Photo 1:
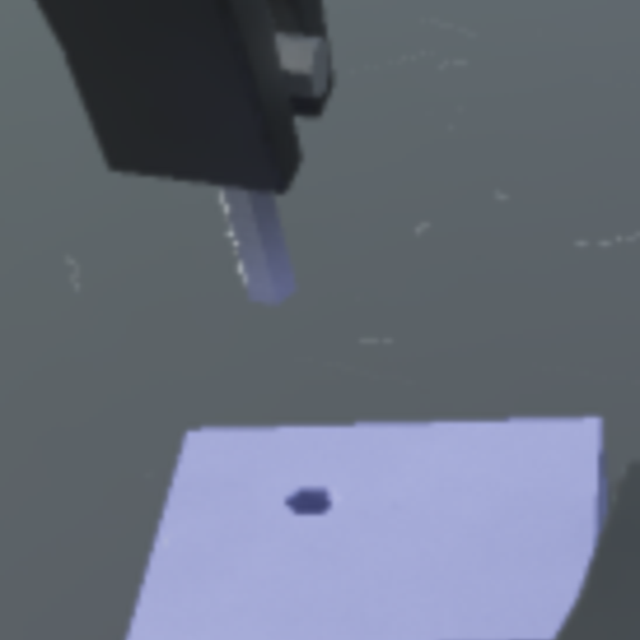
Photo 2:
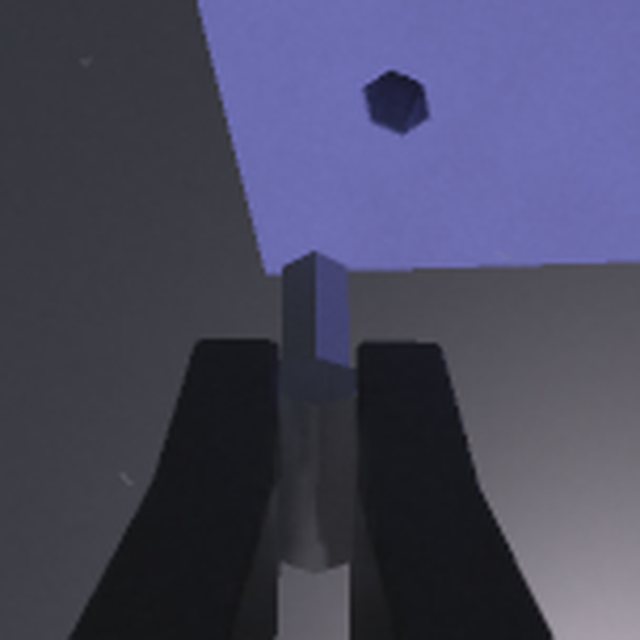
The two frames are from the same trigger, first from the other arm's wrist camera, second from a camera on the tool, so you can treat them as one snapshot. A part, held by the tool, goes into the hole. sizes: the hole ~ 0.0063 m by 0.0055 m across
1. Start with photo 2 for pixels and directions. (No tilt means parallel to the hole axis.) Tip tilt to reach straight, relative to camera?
9° toward the camera.
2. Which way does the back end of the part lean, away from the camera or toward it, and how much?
Toward the camera, 9 degrees.
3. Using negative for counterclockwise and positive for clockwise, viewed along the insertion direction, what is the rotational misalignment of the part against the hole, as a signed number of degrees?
+12°
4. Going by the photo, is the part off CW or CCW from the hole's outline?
It's off 12° CW.
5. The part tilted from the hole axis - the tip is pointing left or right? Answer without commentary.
left
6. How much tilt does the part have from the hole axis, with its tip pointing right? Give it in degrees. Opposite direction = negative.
-12
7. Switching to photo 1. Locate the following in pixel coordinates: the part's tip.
(271, 288)
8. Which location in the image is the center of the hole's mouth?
(311, 500)
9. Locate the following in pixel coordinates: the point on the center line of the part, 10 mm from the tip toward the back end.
(253, 220)
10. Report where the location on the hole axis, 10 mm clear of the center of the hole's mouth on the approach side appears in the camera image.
(298, 429)
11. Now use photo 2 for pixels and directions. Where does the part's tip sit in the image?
(314, 280)
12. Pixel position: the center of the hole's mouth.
(395, 102)
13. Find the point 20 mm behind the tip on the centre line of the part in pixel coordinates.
(315, 419)
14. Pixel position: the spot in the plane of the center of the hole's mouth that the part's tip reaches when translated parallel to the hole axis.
(395, 101)
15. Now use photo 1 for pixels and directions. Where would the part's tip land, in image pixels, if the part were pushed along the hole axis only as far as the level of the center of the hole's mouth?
(312, 500)
